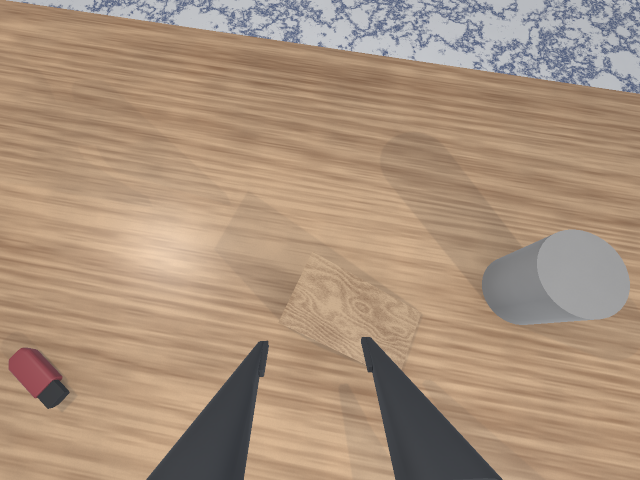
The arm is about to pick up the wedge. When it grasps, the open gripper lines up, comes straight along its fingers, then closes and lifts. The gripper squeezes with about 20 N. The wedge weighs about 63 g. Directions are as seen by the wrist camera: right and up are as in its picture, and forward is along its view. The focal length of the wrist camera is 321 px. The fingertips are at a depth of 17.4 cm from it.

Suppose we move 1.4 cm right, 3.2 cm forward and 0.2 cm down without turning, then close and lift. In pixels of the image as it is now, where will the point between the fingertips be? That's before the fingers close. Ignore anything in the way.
(338, 328)

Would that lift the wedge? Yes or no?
No

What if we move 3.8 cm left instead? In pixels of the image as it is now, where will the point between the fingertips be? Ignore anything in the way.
(244, 341)

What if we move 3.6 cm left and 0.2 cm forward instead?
(249, 340)
